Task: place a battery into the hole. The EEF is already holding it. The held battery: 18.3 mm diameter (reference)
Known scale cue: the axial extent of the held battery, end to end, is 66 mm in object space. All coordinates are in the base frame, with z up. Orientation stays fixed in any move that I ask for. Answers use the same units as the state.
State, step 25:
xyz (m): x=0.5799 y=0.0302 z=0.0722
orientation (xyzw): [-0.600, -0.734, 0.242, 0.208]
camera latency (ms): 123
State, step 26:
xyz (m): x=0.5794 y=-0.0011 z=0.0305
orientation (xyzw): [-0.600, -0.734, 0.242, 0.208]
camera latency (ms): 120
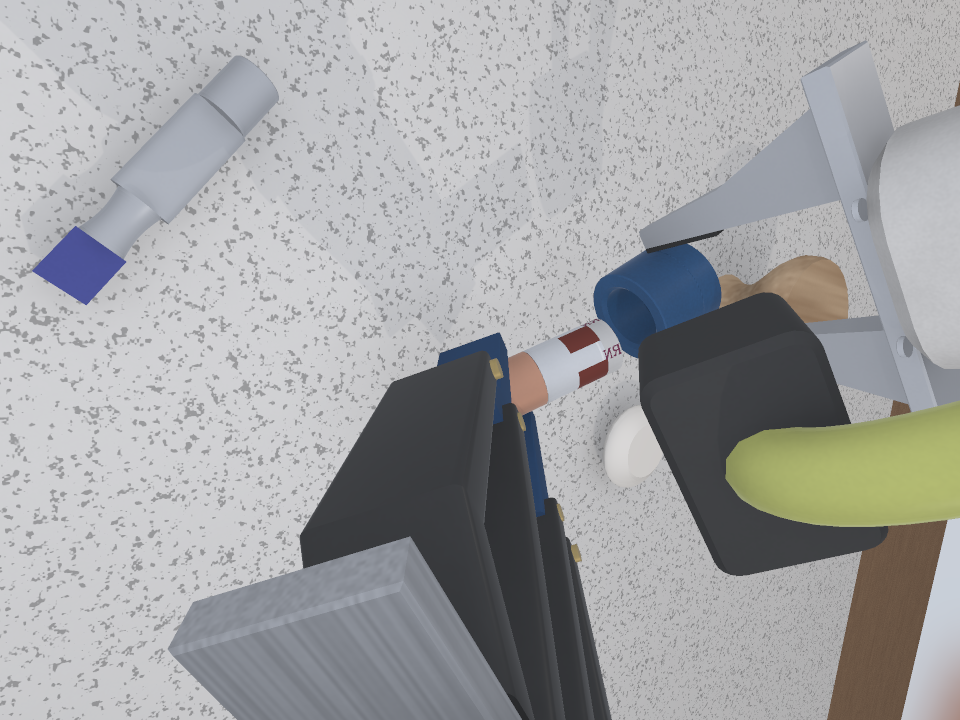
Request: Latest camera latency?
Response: 120 ms

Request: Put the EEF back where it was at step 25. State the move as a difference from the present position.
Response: x=0.0005 y=0.0313 z=0.0417
